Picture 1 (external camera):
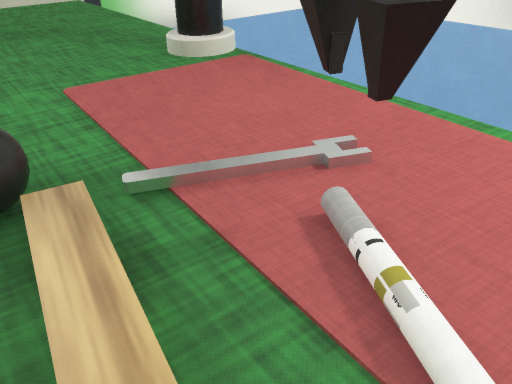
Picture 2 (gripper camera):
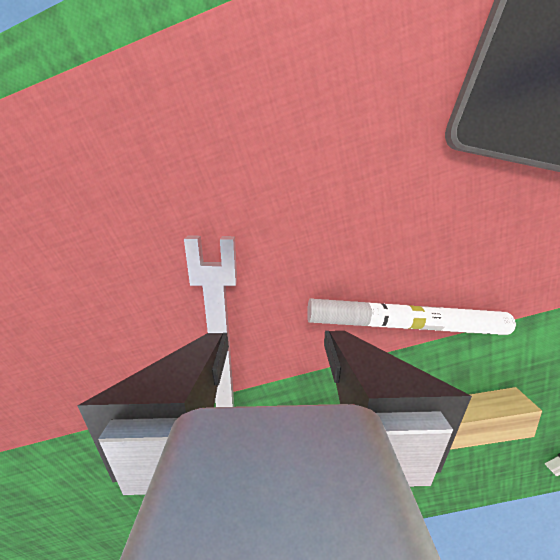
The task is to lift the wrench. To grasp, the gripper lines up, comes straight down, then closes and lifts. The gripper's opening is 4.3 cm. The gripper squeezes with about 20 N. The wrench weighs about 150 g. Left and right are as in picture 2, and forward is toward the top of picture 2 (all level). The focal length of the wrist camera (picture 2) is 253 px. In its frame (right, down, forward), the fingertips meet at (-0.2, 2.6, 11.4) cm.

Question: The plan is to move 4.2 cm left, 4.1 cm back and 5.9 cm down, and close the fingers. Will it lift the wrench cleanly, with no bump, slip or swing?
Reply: Yes
